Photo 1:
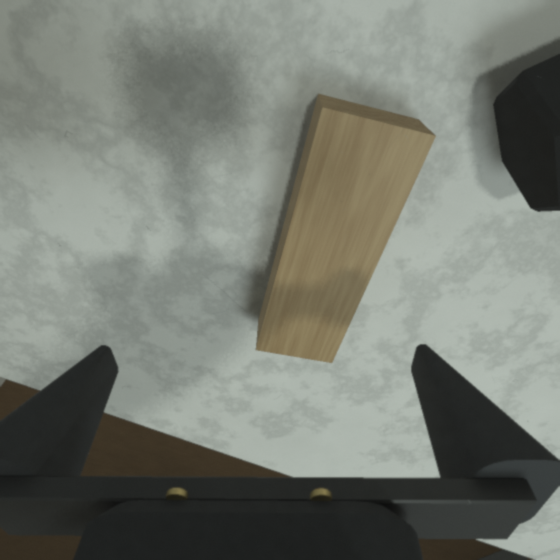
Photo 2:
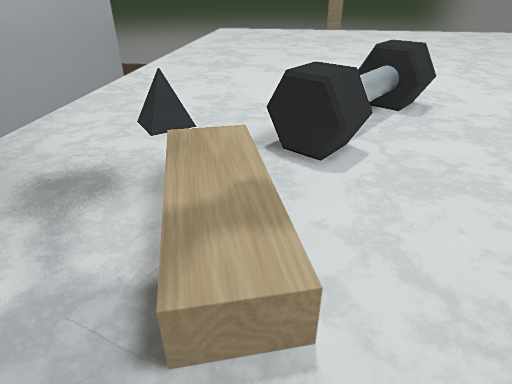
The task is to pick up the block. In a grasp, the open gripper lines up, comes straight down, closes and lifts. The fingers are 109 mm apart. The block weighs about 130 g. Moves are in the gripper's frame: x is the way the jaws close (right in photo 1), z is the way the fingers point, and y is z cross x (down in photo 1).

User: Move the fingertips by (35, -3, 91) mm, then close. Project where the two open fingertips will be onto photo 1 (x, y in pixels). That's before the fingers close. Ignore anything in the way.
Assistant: (236, 228) and (436, 225)

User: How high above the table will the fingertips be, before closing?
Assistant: 13 mm

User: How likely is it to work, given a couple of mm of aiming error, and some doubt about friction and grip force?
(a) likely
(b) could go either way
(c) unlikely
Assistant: a

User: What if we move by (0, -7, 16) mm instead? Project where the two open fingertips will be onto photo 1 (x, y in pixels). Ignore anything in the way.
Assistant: (124, 315) and (406, 313)

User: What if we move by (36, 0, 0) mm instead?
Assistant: (211, 357) and (513, 356)

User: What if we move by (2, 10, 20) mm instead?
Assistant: (142, 338) and (401, 337)

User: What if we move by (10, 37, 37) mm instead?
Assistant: (181, 353) and (401, 352)

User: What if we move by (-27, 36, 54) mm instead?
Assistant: (118, 328) and (322, 328)

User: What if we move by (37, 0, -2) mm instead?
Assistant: (214, 361) and (521, 360)

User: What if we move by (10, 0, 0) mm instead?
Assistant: (142, 357) and (442, 357)
